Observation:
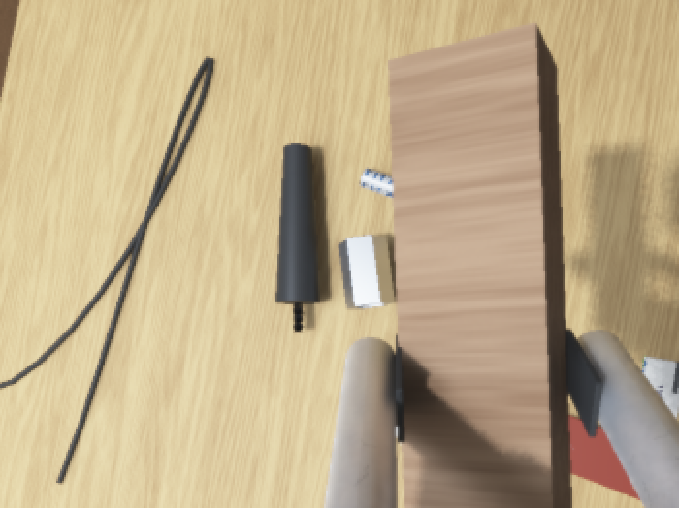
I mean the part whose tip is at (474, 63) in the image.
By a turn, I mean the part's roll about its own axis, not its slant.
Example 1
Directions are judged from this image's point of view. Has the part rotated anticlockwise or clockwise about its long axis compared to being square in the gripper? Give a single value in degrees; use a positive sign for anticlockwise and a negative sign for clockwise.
24.5

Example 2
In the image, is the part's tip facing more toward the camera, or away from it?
away

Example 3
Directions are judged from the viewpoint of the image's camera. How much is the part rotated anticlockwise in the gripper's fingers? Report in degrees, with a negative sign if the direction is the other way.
24.5

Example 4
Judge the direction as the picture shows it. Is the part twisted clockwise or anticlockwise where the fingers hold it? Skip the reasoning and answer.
anticlockwise

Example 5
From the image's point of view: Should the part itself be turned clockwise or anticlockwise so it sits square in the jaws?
clockwise
